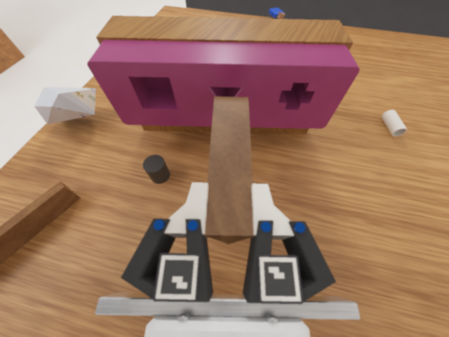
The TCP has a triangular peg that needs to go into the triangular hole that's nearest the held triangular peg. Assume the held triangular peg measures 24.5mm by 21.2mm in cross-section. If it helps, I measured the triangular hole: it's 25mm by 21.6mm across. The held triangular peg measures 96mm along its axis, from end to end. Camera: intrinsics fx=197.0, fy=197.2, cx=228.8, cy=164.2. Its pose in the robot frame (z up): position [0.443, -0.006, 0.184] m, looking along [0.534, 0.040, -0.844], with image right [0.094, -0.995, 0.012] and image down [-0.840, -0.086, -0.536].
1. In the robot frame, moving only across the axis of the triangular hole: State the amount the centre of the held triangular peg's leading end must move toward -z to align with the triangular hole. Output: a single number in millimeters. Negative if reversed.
6
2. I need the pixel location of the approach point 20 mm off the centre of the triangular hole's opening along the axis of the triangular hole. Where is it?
[224, 112]
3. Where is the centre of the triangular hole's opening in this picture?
[225, 95]
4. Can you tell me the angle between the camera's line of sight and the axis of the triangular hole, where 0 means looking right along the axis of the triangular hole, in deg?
38°
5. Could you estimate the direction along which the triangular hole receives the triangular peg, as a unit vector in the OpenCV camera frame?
[0.02, -0.84, 0.54]
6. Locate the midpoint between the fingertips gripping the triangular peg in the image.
[229, 190]
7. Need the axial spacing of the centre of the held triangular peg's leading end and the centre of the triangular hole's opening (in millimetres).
17 mm
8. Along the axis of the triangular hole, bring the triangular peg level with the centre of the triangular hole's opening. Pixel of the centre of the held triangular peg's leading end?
[231, 90]
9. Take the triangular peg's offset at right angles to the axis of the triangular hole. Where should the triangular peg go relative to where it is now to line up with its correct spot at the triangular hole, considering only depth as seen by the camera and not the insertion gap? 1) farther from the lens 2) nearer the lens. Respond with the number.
1
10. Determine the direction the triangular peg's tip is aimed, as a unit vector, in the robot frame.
[1.00, 0.08, 0.00]
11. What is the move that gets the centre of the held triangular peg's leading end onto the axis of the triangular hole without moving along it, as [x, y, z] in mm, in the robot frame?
[-0.4, 4.6, -5.5]
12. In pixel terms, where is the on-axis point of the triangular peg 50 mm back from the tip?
[230, 160]
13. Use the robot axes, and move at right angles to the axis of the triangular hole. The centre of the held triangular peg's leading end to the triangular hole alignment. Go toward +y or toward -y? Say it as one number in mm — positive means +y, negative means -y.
5
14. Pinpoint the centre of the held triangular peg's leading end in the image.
[231, 104]
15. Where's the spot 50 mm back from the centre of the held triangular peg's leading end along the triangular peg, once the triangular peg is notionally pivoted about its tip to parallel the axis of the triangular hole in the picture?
[230, 160]
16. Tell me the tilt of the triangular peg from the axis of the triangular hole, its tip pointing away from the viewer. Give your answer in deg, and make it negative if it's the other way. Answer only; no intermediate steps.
0
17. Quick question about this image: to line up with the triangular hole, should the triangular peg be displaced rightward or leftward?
It should be displaced leftward.
